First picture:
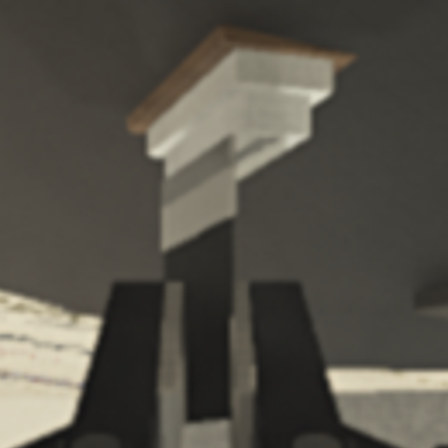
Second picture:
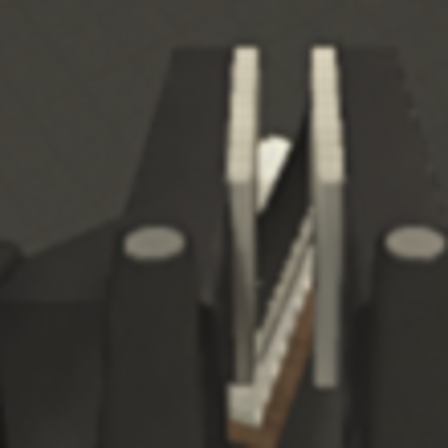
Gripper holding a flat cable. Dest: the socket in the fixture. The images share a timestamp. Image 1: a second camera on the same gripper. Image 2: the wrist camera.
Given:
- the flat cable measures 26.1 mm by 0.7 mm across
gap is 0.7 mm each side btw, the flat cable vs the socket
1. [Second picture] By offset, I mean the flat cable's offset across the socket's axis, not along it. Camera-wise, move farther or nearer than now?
Farther
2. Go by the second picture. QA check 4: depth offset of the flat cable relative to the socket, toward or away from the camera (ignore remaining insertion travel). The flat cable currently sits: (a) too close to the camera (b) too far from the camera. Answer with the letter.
a
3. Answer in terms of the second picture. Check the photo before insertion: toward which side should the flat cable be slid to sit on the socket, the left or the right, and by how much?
The left, 4.6 mm
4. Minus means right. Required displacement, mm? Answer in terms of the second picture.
4.6 mm
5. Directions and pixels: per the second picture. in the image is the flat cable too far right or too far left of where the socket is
too far right
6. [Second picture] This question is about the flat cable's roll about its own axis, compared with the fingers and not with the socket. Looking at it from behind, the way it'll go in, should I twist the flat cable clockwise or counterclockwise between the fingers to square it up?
counterclockwise
